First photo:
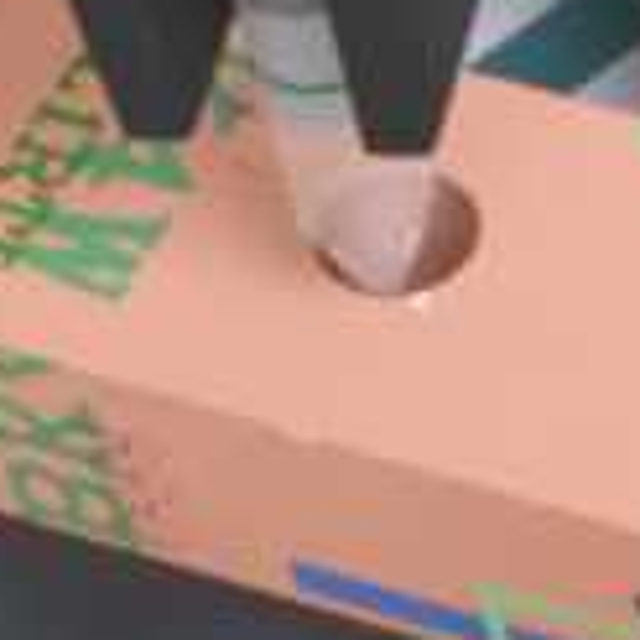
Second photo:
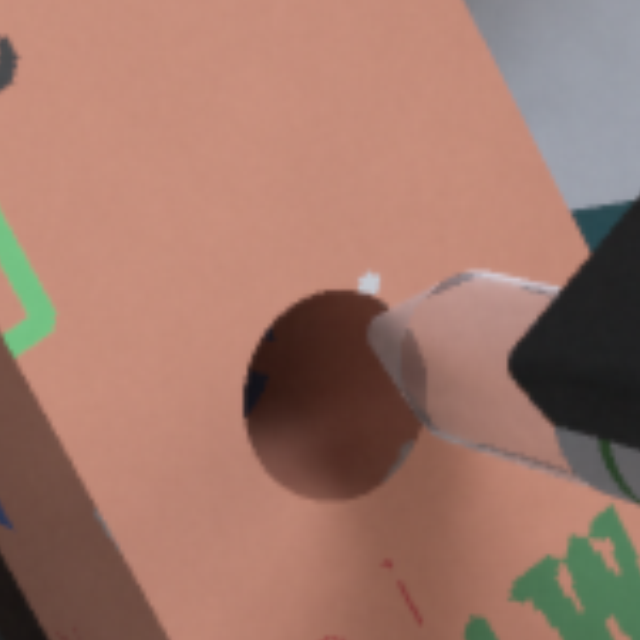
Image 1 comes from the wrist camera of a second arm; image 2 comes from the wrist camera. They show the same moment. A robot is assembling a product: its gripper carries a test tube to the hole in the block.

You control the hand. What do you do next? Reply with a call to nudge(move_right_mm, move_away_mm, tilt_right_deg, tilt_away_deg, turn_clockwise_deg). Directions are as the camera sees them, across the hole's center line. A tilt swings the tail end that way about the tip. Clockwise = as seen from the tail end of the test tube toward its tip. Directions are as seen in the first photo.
nudge(1.5, 4.0, 0, 0, 0)
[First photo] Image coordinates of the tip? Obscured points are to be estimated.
(387, 281)
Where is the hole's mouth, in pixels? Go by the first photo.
(398, 233)
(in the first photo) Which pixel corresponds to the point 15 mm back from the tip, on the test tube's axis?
(345, 127)
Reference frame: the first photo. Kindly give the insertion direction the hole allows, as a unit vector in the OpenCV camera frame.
[0.04, 0.61, 0.79]
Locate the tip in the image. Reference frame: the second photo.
(385, 333)
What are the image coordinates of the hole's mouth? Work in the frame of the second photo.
(336, 395)
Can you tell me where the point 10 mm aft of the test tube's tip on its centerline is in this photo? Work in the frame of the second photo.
(502, 365)
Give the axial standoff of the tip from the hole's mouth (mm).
0
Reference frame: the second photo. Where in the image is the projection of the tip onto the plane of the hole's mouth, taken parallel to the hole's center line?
(383, 333)
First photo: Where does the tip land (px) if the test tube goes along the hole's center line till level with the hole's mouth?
(387, 282)
